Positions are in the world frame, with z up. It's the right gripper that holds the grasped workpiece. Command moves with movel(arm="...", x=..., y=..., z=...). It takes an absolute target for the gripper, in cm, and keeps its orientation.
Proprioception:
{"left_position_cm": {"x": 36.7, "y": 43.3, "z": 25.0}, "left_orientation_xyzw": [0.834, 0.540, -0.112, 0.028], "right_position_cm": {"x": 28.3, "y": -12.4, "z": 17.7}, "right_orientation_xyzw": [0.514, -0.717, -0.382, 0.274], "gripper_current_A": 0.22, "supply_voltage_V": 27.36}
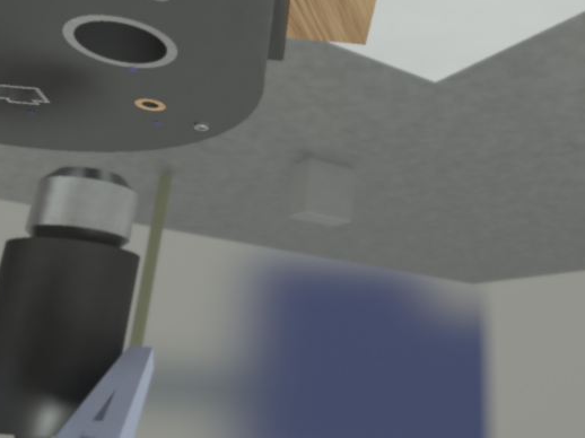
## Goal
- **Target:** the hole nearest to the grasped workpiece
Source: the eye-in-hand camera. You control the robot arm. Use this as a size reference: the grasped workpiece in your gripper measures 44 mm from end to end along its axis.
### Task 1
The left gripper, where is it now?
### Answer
{"x": 36.7, "y": 43.3, "z": 25.0}

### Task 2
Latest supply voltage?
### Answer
27.36 V
